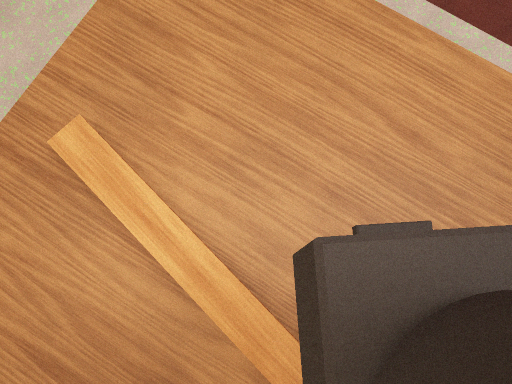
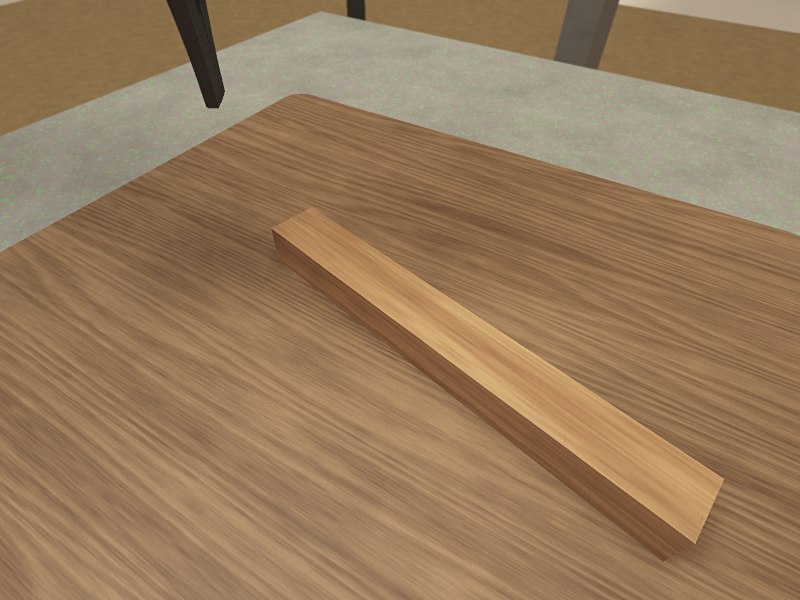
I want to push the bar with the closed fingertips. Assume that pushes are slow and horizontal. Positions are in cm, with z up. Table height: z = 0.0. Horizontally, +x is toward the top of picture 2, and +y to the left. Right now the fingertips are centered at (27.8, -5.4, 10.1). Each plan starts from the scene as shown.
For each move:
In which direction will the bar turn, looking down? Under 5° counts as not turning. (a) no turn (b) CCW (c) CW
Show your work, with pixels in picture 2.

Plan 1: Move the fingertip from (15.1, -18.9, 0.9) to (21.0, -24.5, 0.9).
Center of mass: (444, 341)
Path: (579, 532) to (668, 387)
Looking along the push, its line passes 8.6 cm right of the center of mass.
Pushing on the right turns it counterclockwise.
Answer: b

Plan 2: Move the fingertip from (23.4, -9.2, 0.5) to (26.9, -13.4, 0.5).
Center of mass: (444, 341)
Path: (327, 345) to (413, 293)
Looking along the push, its line passes 3.7 cm left of the center of mass.
Pushing on the left turns it clockwise.
Answer: c

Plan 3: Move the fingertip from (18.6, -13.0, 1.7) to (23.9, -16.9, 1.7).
Center of mass: (444, 341)
Path: (408, 427) to (490, 323)
Looking along the push, its line passes 1.3 cm right of the center of mass.
Pushing on the right turns it counterclockwise.
Answer: b

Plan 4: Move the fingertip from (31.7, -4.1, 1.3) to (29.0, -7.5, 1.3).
Center of mass: (444, 341)
Path: (253, 223) to (305, 254)
The line of the push goes through the center of mass.
That leaves almost no lever to turn it.
Answer: a

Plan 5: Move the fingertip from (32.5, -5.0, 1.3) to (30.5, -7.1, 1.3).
Center of mass: (444, 341)
Path: (272, 215) to (302, 237)
The line of the push goes through the center of mass.
That leaves almost no lever to turn it.
Answer: a
